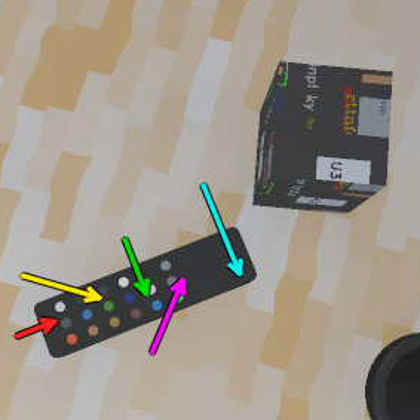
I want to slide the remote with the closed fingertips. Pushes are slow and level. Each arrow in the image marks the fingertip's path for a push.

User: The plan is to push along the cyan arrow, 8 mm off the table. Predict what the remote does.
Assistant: It slides, and turns clockwise by about 20° (seen from above).

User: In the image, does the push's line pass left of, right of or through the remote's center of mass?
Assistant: Right of it

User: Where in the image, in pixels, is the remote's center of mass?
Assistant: (146, 292)

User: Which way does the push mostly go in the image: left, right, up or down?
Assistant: down

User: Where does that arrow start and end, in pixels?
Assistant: From (203, 185) to (239, 273)
